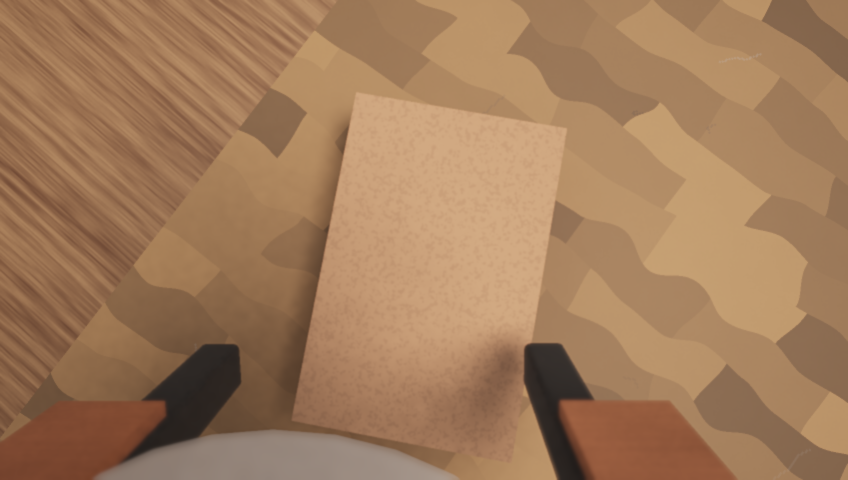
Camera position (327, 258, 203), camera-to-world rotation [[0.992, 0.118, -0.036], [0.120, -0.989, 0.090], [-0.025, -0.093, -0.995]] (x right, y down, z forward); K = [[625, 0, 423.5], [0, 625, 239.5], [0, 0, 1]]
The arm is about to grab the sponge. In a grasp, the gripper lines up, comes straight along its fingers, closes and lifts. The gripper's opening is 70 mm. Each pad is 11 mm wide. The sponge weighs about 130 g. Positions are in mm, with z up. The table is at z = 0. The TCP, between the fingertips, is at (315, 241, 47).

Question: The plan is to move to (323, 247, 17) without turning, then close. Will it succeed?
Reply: Yes.

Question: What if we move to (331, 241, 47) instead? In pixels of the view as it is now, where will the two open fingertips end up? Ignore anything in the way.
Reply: (305, 372) and (588, 371)

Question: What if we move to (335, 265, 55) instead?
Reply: (327, 275) and (624, 273)

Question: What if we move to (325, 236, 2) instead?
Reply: (313, 366) and (533, 365)

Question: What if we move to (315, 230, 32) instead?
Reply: (252, 398) and (511, 397)

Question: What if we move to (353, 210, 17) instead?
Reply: (388, 476) and (631, 477)
